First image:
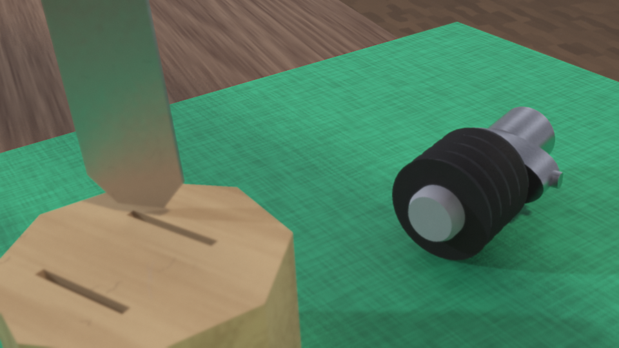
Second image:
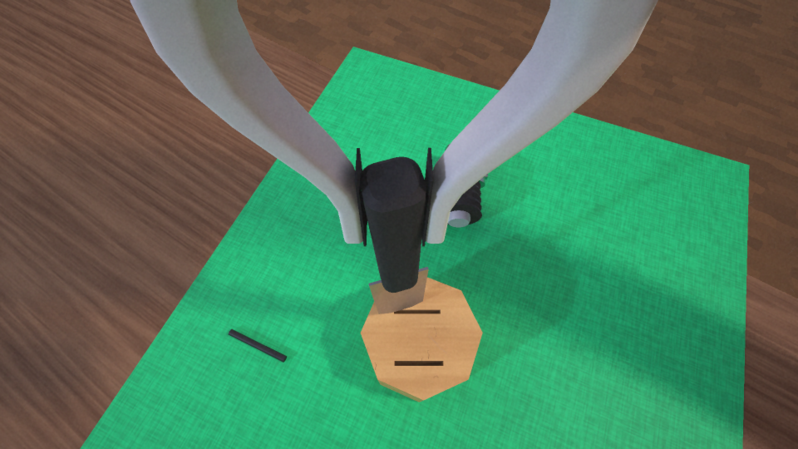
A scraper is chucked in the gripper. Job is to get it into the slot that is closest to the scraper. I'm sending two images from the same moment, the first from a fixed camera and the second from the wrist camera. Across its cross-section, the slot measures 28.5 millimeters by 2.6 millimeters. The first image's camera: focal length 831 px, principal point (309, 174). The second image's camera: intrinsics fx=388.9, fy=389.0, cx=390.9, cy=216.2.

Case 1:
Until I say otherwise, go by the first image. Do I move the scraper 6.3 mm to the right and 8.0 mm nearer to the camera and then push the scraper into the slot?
No. Swing the scraper's top 3 degrees to the right, pivoting on its tip. Roll it 16 degrees clockwise, as seen from its top. Then make that move, and guide it straight in.
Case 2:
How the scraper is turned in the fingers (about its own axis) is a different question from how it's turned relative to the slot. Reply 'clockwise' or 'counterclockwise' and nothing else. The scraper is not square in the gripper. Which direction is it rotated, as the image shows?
counterclockwise
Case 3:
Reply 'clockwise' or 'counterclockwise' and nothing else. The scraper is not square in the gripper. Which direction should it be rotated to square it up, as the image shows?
clockwise
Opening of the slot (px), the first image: (170, 227)
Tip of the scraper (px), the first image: (141, 204)
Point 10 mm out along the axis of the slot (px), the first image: (165, 193)
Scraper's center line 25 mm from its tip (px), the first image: (120, 117)
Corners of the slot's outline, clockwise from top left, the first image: (126, 215), (133, 210), (218, 240), (211, 246)
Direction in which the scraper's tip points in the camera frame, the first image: [0.09, 0.86, 0.50]
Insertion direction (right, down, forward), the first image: [0.05, 0.87, 0.49]
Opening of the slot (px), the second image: (417, 311)
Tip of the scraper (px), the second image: (400, 309)
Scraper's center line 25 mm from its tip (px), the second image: (400, 300)
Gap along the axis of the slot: 3.3 mm
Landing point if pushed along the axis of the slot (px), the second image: (400, 310)
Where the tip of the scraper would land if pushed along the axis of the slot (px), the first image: (143, 215)
